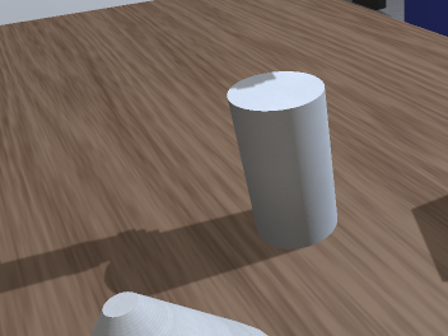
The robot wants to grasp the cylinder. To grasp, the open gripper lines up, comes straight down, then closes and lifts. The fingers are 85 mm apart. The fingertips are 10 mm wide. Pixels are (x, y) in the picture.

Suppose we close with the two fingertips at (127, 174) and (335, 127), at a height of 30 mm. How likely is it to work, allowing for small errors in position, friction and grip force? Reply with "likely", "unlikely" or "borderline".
unlikely
